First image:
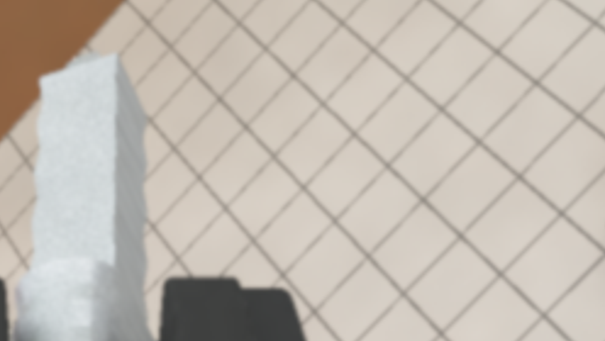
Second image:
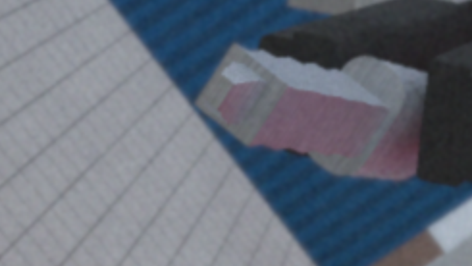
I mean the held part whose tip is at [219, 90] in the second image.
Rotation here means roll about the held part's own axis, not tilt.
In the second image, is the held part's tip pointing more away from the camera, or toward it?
toward
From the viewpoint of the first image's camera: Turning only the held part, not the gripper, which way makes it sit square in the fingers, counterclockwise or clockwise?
clockwise
